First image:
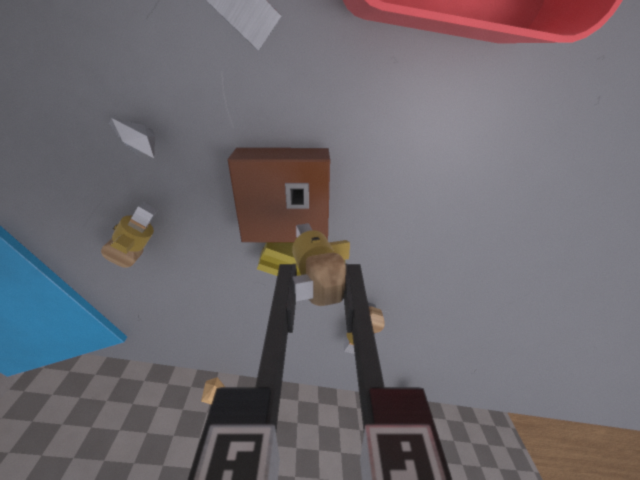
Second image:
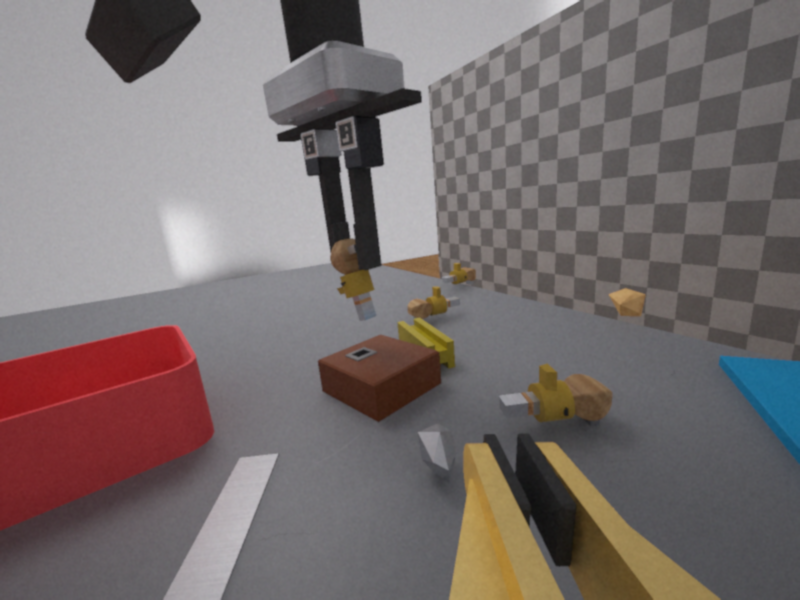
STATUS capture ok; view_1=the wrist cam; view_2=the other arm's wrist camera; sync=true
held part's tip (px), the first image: (302, 231)
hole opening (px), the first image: (297, 196)
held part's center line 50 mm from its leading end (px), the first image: (327, 283)
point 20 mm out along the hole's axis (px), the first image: (295, 211)
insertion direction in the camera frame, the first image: [-0.02, -0.55, 0.83]
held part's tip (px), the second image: (368, 318)
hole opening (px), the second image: (361, 353)
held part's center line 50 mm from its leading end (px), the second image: (347, 252)
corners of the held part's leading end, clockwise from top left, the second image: (360, 321), (370, 317), (376, 316), (365, 320)
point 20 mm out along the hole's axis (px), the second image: (357, 326)
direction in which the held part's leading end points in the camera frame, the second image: [0.29, 0.95, 0.09]
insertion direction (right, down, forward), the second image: [0.09, 0.96, 0.26]
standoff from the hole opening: 21.4 mm
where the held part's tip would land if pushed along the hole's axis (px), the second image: (371, 346)
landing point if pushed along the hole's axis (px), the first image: (303, 214)

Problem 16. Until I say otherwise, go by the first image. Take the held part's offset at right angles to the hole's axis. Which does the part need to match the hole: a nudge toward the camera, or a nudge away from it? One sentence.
It needs a nudge toward the camera.

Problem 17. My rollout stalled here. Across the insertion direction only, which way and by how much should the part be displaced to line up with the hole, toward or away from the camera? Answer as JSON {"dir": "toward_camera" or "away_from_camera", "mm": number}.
{"dir": "toward_camera", "mm": 12.4}

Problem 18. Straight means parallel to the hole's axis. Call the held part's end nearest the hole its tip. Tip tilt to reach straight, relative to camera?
3° toward the camera.

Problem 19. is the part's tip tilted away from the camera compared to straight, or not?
yes

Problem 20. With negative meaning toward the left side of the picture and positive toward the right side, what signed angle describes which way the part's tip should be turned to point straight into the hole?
+15°

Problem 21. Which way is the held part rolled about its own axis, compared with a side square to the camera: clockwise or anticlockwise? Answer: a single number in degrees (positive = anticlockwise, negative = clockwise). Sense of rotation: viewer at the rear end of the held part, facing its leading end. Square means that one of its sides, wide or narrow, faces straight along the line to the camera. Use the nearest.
-20

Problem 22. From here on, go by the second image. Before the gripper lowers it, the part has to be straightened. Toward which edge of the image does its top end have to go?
Right

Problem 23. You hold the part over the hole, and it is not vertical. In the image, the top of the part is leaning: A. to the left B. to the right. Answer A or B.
A
